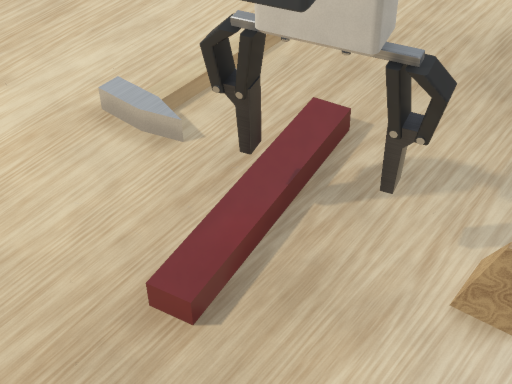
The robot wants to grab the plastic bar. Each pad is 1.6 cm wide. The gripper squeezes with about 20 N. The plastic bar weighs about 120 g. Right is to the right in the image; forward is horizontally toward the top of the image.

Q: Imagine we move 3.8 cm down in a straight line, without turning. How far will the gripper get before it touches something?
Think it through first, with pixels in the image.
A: Path of the gripper's tip: (318, 164) to (316, 210)
Height above the table: 5.2 cm to 1.4 cm
After 3.2 cm, a finger hits the plastic bar at (251, 193).
Answer: About 3.2 cm
